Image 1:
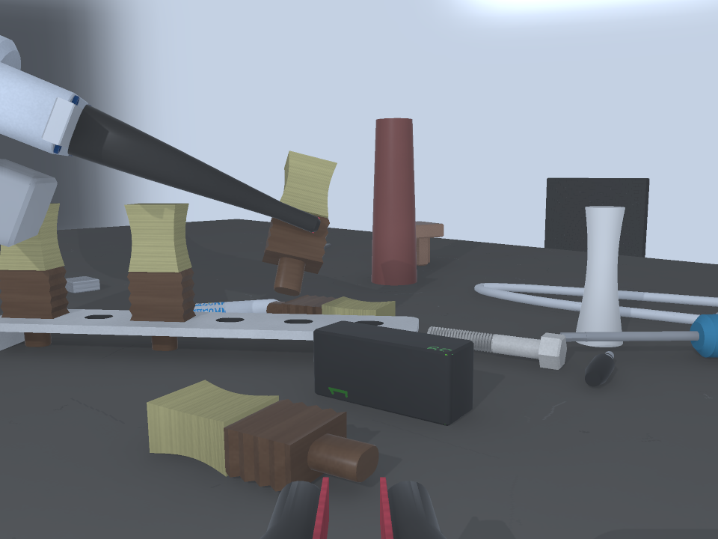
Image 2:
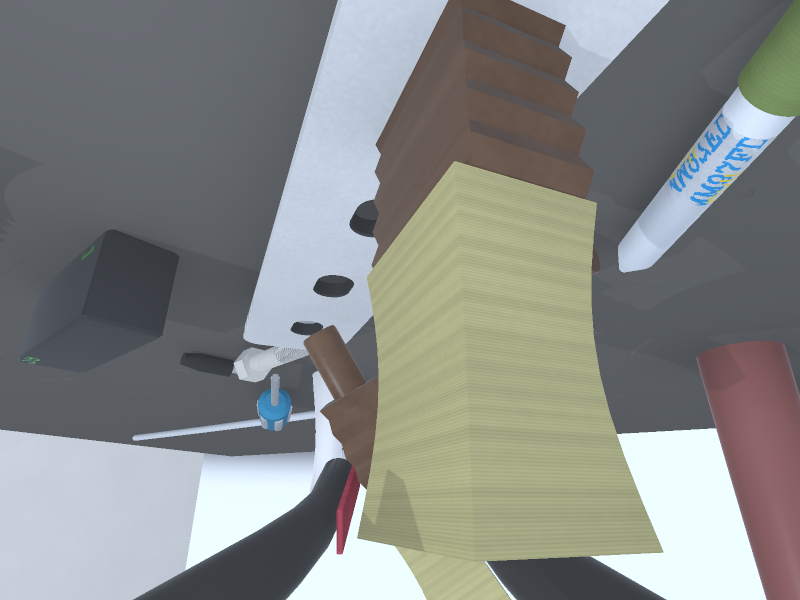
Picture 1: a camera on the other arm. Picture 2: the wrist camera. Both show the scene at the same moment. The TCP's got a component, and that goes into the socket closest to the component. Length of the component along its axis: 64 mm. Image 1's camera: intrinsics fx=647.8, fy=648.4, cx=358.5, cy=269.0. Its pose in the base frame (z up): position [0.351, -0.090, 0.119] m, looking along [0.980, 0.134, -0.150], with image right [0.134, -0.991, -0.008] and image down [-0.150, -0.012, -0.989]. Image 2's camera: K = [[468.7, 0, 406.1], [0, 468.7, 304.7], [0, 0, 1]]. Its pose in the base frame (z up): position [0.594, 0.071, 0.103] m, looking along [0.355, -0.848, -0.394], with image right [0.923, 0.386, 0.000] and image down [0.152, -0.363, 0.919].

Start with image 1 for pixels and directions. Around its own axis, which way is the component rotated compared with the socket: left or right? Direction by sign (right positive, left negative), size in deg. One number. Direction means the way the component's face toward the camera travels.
20

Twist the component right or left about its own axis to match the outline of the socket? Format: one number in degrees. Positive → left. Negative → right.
20

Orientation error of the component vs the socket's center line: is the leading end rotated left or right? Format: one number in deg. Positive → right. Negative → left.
-11

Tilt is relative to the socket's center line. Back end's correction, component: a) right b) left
b

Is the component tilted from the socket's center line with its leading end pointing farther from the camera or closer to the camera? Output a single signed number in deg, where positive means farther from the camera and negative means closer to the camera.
-33

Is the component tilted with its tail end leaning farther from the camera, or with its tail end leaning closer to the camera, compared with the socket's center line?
Farther

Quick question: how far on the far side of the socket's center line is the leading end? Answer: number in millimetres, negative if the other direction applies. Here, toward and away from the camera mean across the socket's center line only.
-2.2
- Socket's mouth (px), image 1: [298, 321]
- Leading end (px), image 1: [286, 291]
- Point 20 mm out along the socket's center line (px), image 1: [297, 275]
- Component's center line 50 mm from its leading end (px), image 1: [305, 190]
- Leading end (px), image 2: [319, 334]
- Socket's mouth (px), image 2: [333, 286]
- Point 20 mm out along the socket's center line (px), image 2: [327, 369]
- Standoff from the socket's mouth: 13.6 mm
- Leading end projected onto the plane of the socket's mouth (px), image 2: [323, 277]
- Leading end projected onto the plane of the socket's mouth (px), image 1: [287, 323]

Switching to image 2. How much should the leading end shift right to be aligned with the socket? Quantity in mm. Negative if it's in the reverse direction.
2.4

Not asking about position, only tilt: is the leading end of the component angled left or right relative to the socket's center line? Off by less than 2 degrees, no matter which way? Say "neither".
Left

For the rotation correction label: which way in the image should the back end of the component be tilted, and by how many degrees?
Left, 33°
